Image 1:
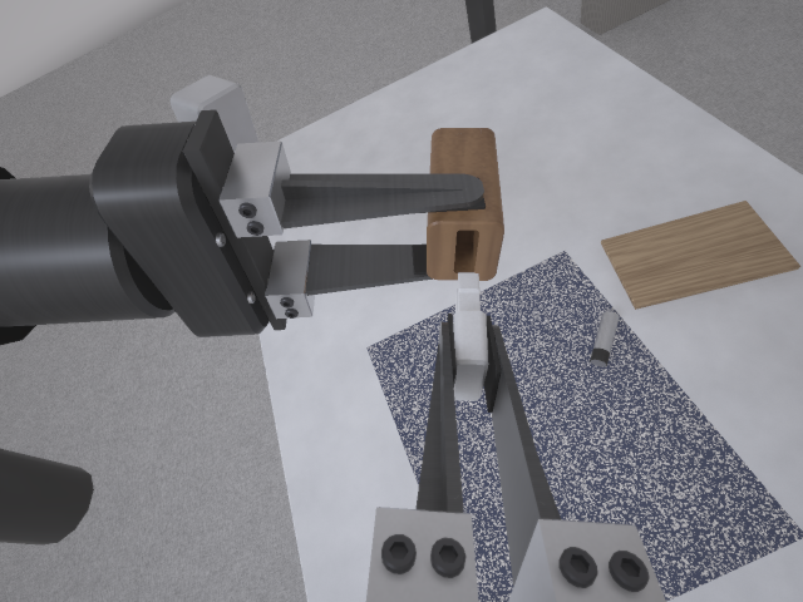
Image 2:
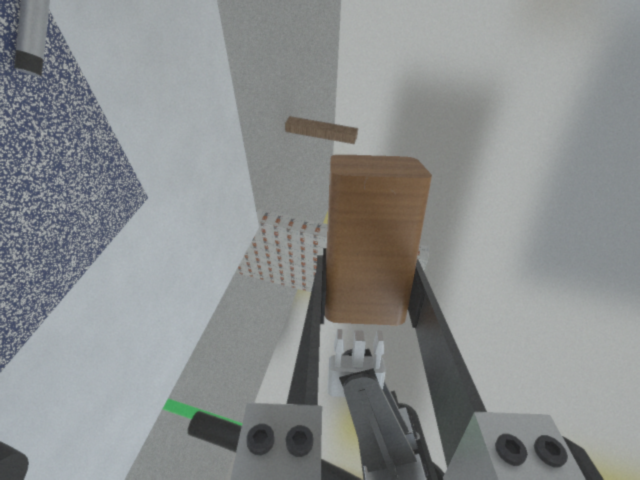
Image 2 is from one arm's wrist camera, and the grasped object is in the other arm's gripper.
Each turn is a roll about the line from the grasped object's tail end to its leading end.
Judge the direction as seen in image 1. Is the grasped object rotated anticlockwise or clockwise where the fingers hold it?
anticlockwise
